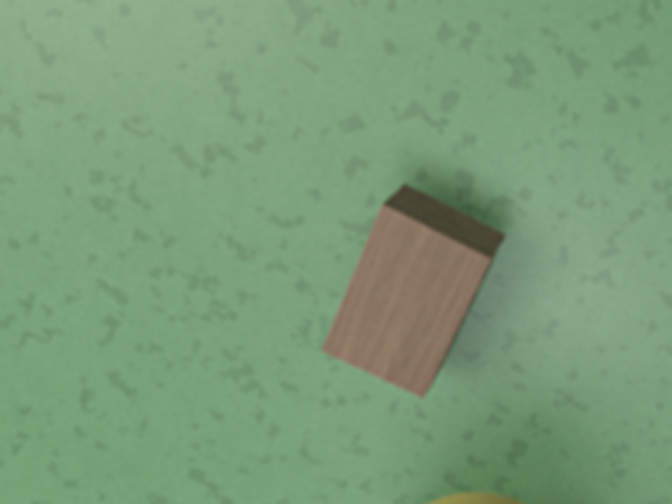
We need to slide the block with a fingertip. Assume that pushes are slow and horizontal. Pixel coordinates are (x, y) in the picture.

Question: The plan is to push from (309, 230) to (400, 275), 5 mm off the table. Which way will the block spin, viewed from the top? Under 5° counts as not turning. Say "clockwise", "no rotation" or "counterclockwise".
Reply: no rotation
